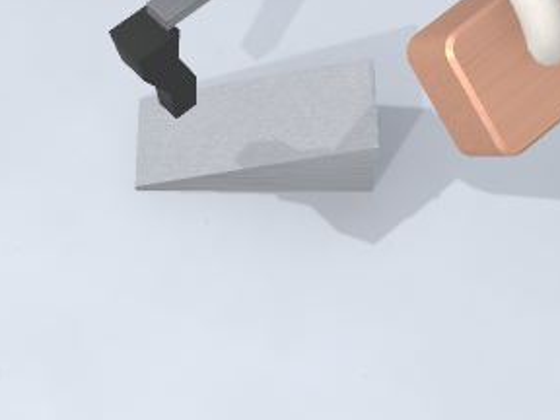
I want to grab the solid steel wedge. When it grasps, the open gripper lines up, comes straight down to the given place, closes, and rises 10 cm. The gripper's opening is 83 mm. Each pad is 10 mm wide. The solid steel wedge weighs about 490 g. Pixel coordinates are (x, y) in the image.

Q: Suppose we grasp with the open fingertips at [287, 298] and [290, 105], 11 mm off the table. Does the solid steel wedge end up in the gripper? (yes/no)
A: no
